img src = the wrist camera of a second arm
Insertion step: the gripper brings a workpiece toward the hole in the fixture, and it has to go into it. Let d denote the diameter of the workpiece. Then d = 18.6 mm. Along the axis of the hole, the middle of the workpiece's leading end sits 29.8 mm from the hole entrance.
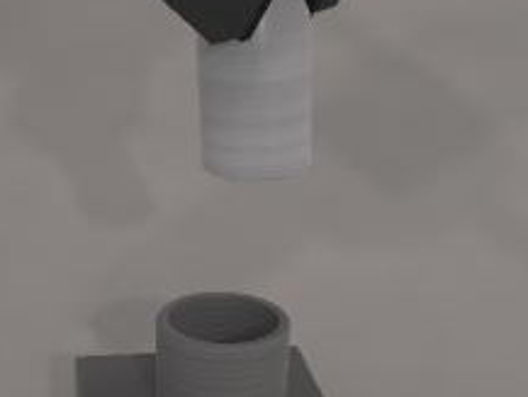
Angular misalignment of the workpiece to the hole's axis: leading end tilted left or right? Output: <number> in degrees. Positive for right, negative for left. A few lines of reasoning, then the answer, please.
Leading end at [256, 165]
20 mm back along its center line: [253, 45]
If it were straight, that would be at [262, 45]
The difference has a component of 9.0 px left
At about 6.19 px/mm, that's 9.0 / 6.19 = 1.5 mm
Its rear end leans asin(1.5 / 20) = 4° that way, so its leading end points right
Answer: 4
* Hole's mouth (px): [223, 318]
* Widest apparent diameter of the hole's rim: 111 px
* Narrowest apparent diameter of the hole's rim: 47 px
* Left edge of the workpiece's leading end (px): [204, 166]
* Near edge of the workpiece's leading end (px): [255, 180]
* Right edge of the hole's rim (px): [279, 320]
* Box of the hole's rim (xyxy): [167, 295, 279, 343]
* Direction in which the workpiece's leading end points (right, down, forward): [0.02, 0.90, 0.43]
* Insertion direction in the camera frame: [-0.05, 0.89, 0.45]
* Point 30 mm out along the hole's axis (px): [230, 159]
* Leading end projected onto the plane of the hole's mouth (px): [248, 324]
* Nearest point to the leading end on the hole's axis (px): [230, 160]
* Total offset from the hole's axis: 4.9 mm
